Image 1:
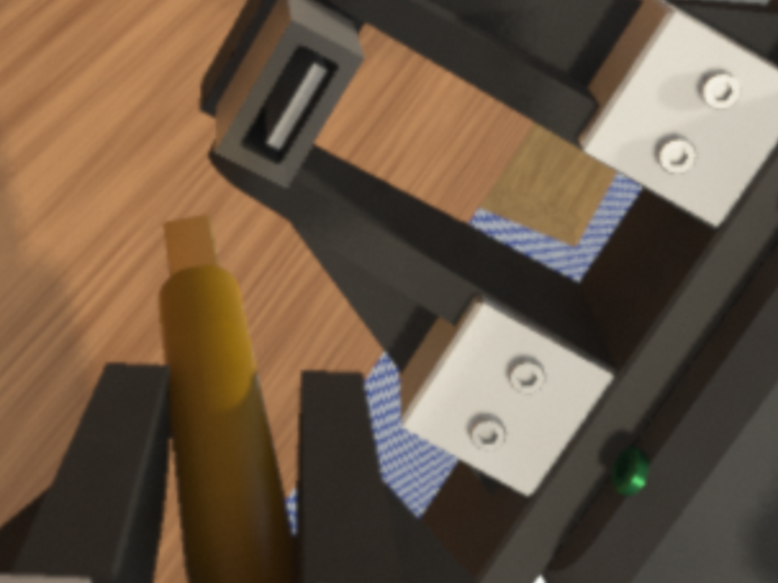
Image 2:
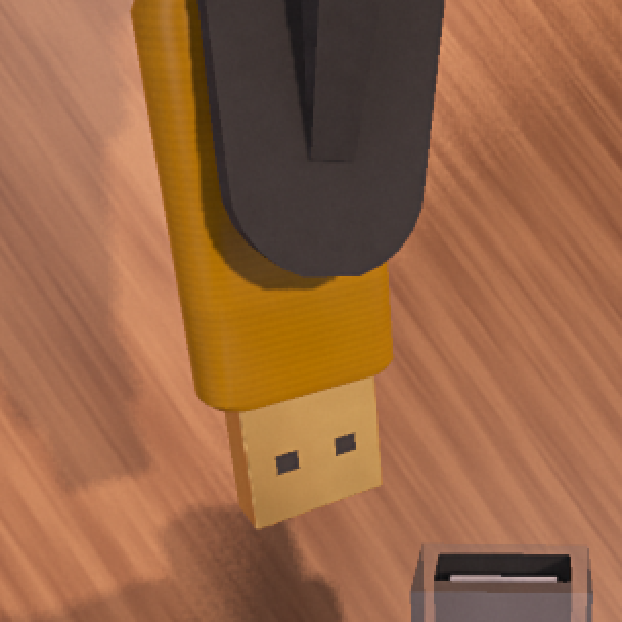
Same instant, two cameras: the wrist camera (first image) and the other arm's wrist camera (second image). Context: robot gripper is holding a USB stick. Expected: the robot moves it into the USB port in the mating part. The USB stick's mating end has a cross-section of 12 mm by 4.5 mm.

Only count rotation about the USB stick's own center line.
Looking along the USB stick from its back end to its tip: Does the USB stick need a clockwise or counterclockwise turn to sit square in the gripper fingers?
clockwise
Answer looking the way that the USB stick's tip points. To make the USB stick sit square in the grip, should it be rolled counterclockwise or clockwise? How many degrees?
clockwise, 9°
